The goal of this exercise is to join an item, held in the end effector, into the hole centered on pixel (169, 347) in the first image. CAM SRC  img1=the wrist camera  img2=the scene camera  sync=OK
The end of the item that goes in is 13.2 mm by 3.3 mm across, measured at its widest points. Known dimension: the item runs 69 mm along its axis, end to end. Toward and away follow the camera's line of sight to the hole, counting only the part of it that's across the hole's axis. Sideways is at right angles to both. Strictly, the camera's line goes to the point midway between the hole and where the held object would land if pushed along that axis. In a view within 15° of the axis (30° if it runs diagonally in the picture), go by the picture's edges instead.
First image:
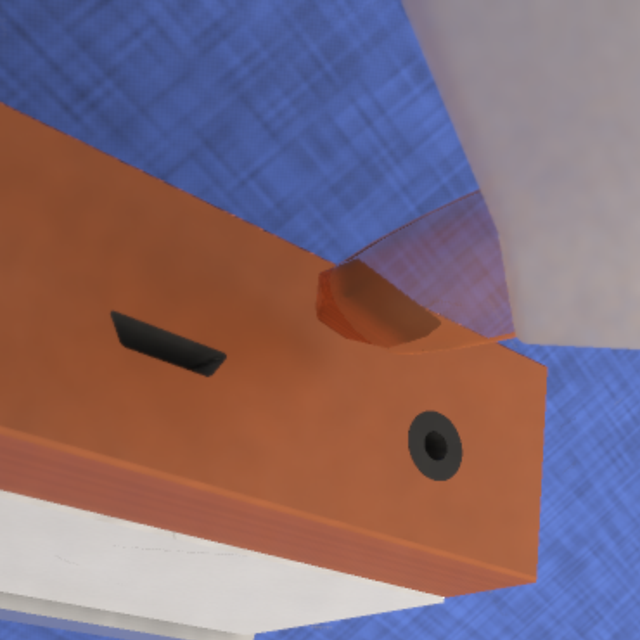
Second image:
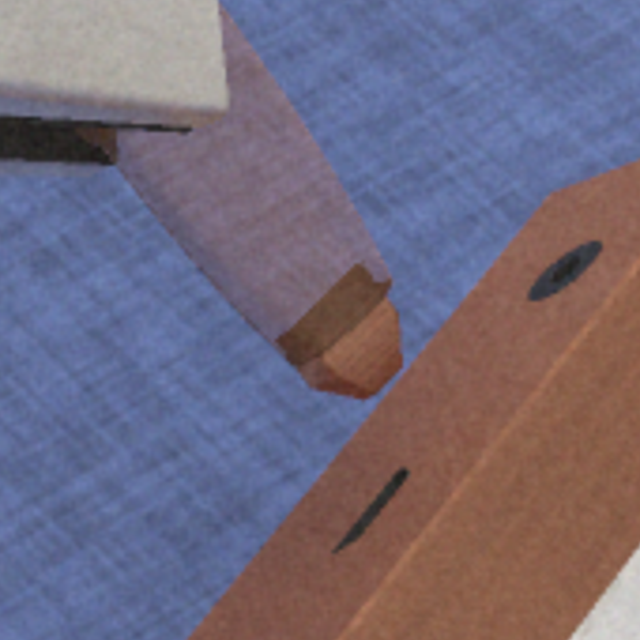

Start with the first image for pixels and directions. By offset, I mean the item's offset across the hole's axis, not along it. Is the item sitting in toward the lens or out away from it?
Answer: out
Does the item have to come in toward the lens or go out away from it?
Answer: in
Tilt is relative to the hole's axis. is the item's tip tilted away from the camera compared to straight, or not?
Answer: no
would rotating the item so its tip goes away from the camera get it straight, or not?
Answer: yes
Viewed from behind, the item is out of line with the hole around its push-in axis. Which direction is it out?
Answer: Clockwise
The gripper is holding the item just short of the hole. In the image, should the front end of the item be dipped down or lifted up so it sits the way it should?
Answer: down
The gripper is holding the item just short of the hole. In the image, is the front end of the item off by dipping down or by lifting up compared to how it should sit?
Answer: up
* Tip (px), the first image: (333, 324)
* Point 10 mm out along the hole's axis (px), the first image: (224, 323)
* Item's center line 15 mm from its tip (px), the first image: (425, 293)
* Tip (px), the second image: (385, 382)
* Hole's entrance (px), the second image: (375, 508)
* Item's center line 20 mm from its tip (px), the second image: (271, 226)
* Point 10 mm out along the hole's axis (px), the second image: (313, 432)
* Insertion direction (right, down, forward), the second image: [0.62, 0.71, 0.33]
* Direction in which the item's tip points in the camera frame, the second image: [0.59, 0.75, 0.31]
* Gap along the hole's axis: 4.7 mm
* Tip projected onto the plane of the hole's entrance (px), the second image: (412, 416)
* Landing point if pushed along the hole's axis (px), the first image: (308, 333)
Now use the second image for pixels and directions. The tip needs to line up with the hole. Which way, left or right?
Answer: Left
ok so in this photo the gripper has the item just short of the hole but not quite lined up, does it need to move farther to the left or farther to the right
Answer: farther to the left
